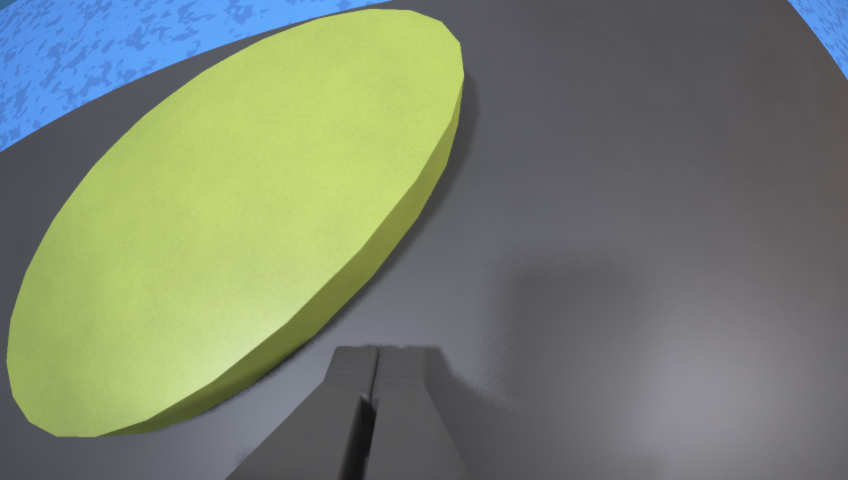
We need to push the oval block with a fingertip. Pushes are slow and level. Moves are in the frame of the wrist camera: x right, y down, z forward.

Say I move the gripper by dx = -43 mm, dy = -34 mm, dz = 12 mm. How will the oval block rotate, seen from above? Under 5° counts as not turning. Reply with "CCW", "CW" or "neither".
neither
